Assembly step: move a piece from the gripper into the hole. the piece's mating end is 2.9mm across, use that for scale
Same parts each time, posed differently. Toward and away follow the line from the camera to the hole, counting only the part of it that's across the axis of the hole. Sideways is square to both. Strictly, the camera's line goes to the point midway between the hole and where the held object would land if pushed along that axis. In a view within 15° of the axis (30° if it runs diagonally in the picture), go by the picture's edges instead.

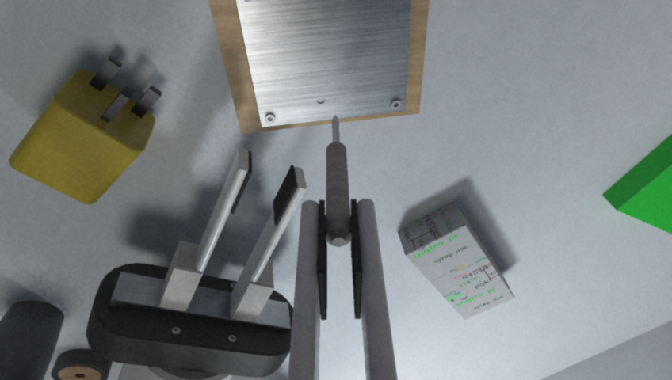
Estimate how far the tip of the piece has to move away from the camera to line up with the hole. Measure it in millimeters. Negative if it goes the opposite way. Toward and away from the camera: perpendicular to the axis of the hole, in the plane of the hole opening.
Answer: 5
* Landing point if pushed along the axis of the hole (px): (328, 88)
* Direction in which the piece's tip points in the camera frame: [-0.01, -0.63, 0.78]

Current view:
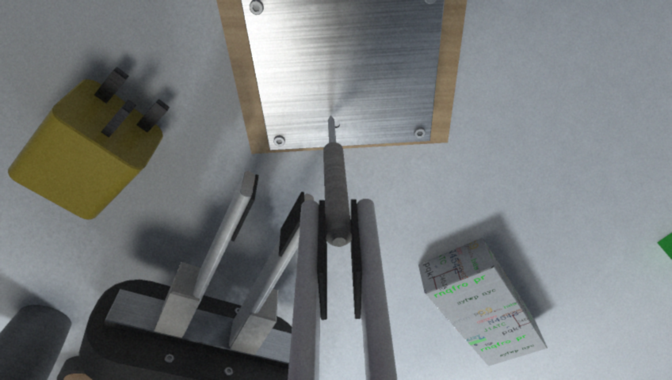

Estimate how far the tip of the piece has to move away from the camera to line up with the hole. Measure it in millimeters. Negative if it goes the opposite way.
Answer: 5
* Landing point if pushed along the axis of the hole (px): (330, 114)
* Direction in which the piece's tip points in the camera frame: [-0.04, -0.63, 0.78]

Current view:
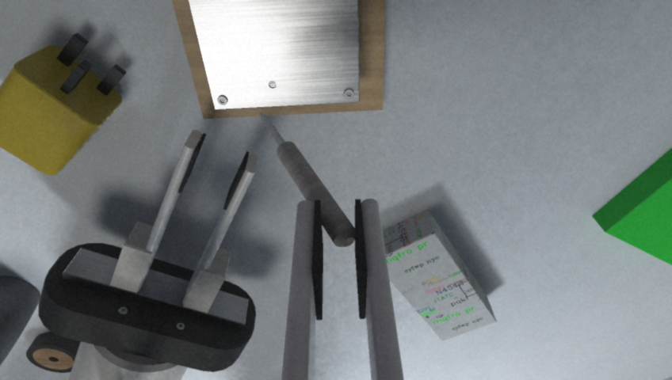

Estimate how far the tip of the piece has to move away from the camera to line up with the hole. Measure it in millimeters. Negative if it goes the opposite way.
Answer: 3
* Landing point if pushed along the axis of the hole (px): (271, 77)
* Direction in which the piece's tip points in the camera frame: [-0.46, -0.62, 0.64]

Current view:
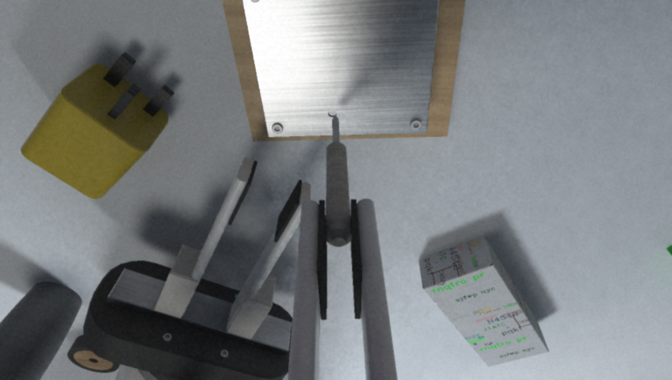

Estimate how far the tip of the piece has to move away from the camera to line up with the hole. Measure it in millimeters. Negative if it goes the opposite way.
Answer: 3
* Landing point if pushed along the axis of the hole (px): (336, 108)
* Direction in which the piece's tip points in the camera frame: [-0.01, -0.63, 0.78]

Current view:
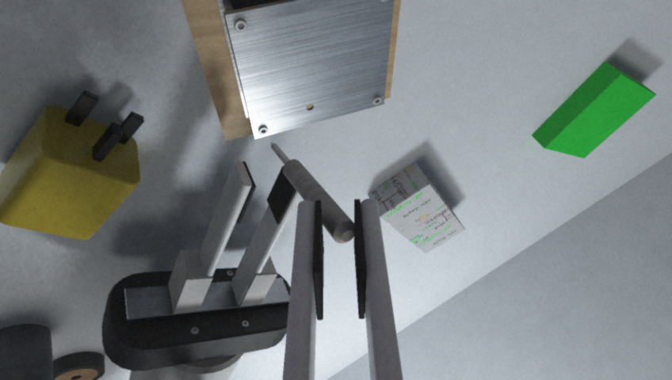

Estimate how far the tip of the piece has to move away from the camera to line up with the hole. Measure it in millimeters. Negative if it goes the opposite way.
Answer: 17
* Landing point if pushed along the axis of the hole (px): (255, 103)
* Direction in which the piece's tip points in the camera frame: [-0.42, -0.45, 0.79]

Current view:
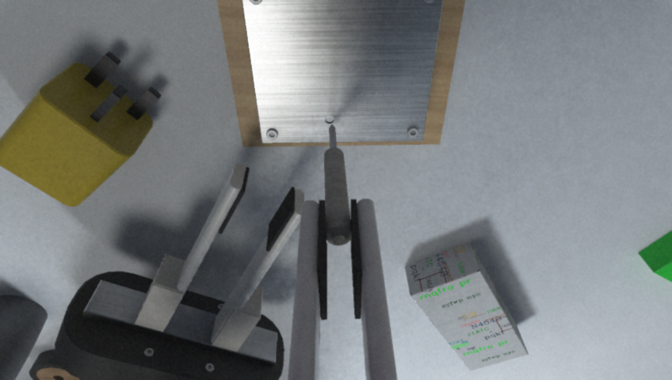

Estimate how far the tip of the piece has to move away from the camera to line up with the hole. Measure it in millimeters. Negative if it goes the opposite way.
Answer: -2
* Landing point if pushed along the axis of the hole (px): (331, 122)
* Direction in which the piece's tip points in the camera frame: [-0.04, -0.58, 0.82]

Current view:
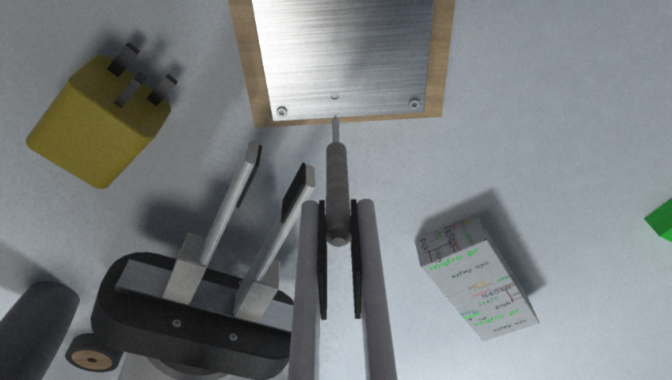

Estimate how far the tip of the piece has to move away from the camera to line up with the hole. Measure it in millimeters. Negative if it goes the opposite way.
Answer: 0
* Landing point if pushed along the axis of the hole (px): (334, 95)
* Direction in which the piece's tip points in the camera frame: [-0.01, -0.63, 0.78]

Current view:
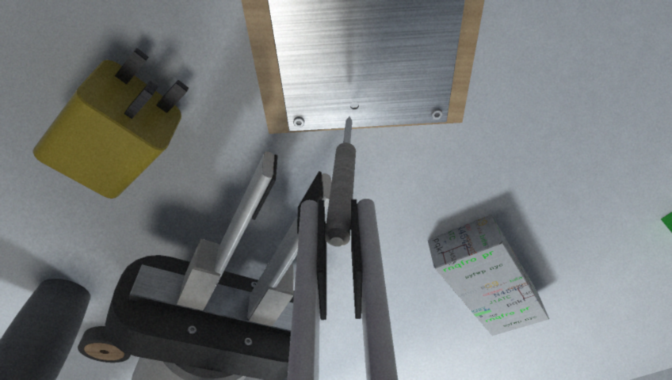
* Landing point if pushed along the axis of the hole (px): (348, 105)
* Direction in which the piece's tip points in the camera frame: [0.07, -0.62, 0.78]
